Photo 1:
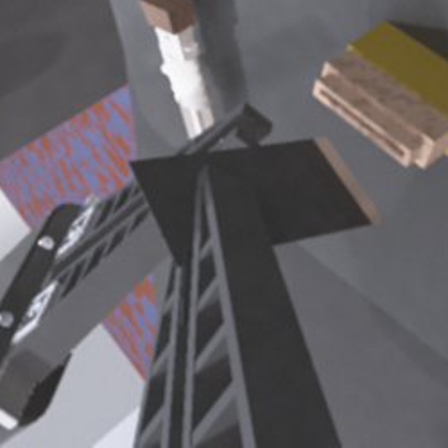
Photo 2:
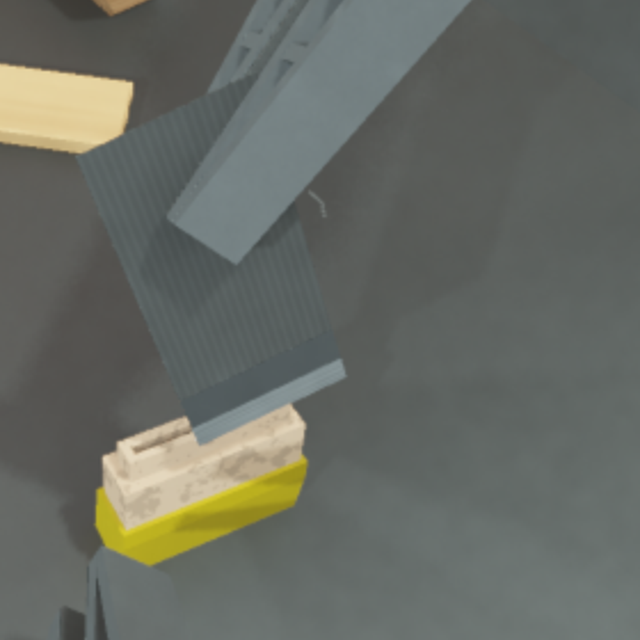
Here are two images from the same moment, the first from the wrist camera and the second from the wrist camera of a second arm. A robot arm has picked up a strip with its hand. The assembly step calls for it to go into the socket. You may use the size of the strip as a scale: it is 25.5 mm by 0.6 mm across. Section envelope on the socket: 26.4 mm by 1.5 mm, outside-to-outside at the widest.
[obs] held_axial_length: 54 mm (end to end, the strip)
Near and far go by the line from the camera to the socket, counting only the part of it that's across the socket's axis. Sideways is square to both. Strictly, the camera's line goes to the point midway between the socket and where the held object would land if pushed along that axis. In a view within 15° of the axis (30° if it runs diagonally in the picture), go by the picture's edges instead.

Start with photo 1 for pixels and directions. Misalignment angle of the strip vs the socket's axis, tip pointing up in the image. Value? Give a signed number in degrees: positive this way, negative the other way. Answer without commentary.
-18
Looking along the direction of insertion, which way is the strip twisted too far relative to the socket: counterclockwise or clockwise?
clockwise
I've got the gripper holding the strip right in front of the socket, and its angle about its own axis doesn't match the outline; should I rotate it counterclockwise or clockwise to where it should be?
Rotate it 7° counterclockwise.
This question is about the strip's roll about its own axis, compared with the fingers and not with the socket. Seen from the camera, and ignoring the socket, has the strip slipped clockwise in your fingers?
Yes
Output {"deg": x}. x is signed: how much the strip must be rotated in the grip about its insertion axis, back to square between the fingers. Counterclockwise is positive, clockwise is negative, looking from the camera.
{"deg": 4}
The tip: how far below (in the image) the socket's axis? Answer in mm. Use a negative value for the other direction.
+10.0
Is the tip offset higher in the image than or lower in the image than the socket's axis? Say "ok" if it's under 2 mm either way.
Lower
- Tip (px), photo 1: (353, 177)
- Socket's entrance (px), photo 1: (359, 121)
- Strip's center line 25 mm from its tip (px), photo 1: (269, 191)
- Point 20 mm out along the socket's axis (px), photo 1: (302, 157)
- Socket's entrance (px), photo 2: (205, 421)
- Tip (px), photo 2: (272, 410)
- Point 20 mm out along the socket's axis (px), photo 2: (209, 337)
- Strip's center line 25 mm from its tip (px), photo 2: (228, 289)
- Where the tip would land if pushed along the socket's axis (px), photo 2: (268, 442)
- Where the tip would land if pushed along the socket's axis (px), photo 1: (374, 163)
